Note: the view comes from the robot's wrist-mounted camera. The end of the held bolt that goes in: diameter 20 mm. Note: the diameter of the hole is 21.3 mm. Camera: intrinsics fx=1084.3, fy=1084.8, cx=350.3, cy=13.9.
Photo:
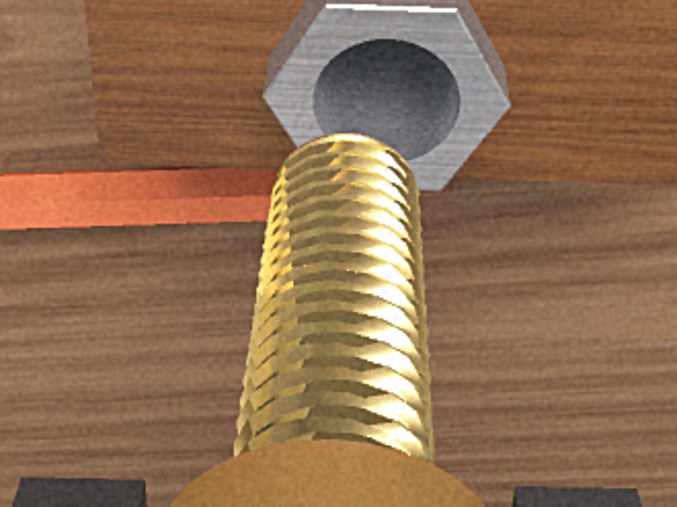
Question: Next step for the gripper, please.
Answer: Shift the held bolt 5.3 mm to the right and 5.2 mm toward the viewer. Then push it straight in.
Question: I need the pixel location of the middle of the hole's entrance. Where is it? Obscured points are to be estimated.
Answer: (386, 103)
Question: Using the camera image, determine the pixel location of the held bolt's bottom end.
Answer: (345, 191)
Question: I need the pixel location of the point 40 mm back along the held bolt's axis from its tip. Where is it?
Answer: (335, 423)
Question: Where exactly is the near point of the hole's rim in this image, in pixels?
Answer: (389, 38)
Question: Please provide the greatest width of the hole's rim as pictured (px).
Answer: 147 px
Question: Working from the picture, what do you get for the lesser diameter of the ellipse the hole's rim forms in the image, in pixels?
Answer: 124 px
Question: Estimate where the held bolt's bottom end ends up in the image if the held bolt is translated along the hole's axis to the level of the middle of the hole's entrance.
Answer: (348, 131)
